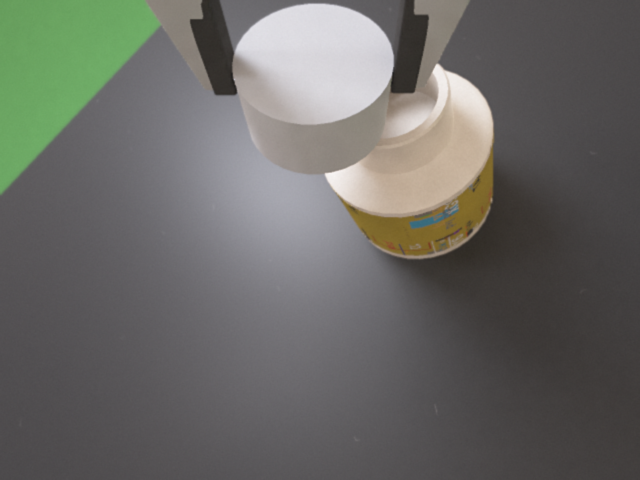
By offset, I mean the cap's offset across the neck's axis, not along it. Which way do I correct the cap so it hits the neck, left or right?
right
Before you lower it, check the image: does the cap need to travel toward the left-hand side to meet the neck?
No
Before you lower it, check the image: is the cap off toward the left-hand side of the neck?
Yes
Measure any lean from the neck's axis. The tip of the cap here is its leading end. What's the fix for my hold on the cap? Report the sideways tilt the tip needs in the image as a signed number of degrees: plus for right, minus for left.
17°
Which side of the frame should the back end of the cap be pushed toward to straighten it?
Left
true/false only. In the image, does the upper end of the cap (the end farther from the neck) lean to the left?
false
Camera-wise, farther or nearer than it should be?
Nearer
